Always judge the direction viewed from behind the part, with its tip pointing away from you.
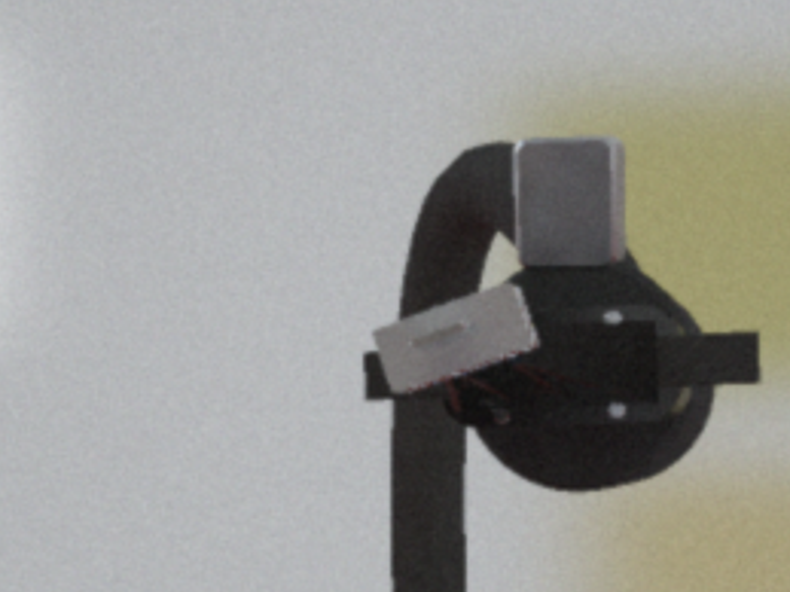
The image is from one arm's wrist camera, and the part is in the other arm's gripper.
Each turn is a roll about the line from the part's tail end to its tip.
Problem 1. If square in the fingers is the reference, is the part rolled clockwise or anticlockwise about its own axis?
clockwise
